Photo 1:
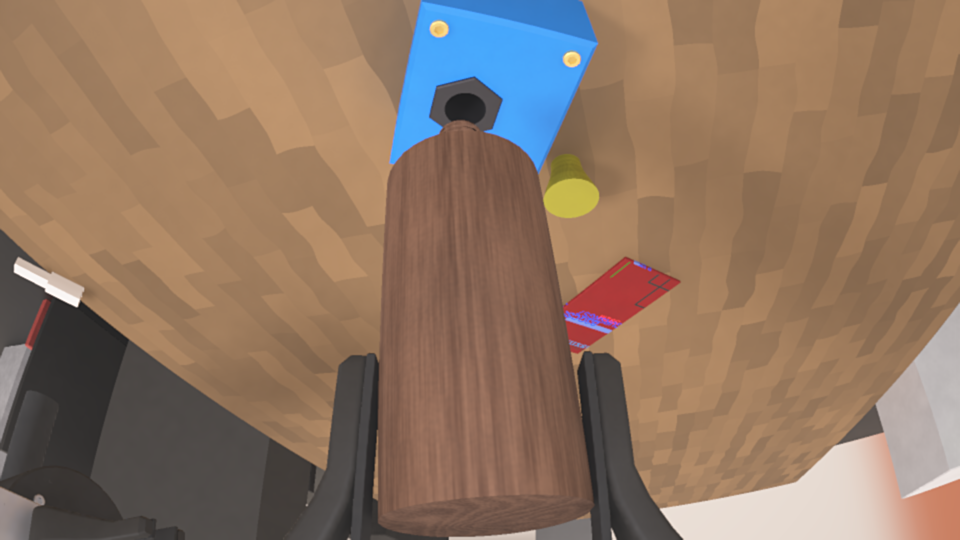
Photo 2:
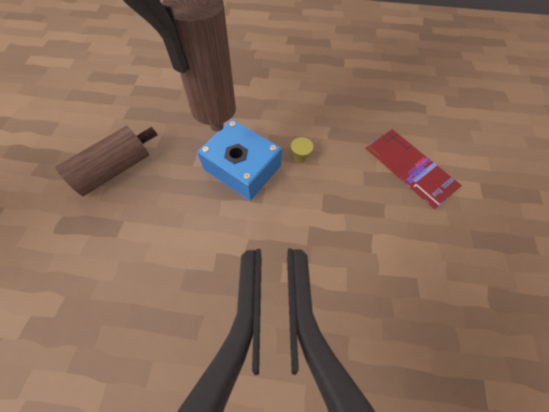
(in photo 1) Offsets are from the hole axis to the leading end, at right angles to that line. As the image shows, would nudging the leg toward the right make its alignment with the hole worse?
No
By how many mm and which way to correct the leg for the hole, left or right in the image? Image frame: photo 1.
1.2 mm right
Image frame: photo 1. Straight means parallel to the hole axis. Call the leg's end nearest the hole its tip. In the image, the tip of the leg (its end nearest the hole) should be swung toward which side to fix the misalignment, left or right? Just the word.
right
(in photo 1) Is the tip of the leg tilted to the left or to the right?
The tip is tilted to the left.
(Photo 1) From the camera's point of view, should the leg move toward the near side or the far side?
Toward the far side.
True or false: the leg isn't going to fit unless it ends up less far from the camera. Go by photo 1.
False
